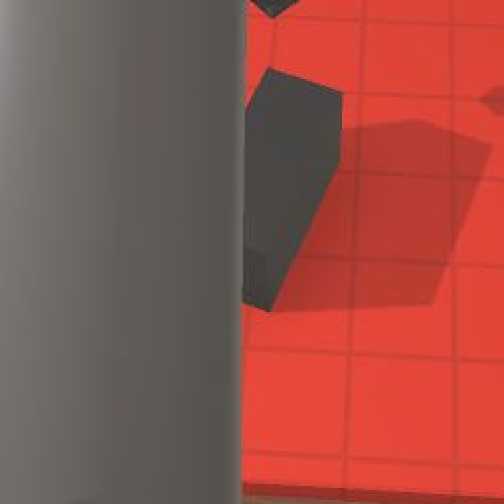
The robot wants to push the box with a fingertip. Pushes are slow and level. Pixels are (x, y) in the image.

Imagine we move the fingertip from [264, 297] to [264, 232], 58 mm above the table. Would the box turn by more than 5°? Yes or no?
No
